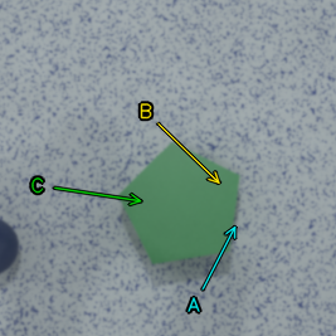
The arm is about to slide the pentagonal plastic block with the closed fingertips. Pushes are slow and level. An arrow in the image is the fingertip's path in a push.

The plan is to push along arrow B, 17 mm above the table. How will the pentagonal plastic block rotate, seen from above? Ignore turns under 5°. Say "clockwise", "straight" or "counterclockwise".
clockwise
